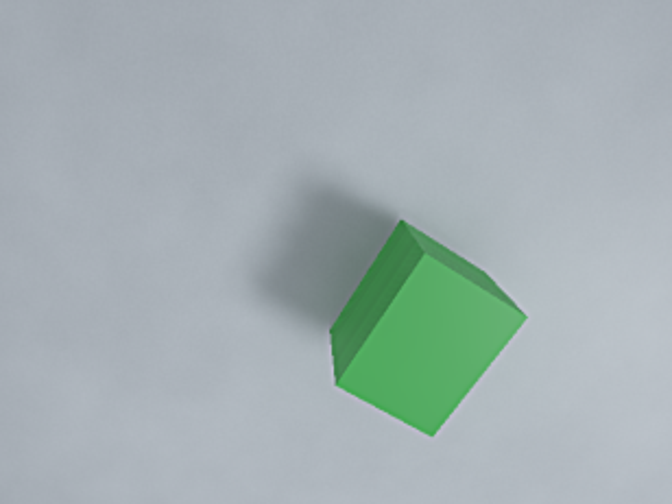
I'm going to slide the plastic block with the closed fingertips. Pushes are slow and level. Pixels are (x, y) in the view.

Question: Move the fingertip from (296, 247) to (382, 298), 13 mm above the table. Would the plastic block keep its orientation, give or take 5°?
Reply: Yes
